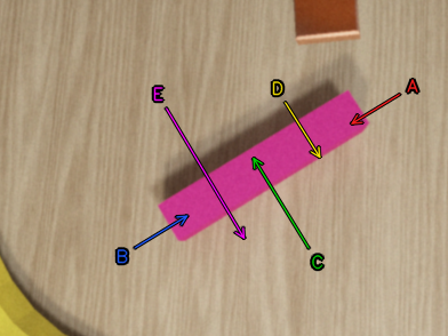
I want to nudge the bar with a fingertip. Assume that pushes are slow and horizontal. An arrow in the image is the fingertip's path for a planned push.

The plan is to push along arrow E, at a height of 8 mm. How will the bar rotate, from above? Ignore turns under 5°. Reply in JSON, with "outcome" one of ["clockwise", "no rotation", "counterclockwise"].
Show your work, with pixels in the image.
The push goes from (166, 108) to (243, 237).
In the image, it goes mostly down.
The center of mass is at (264, 166).
The push's line passes left of the center of mass.
Pushing down, left of the center of mass, turns it counterclockwise.
Answer: {"outcome": "counterclockwise"}
